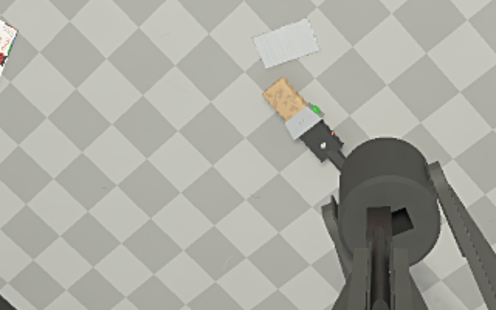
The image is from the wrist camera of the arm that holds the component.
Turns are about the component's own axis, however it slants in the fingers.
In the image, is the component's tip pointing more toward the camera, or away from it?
away
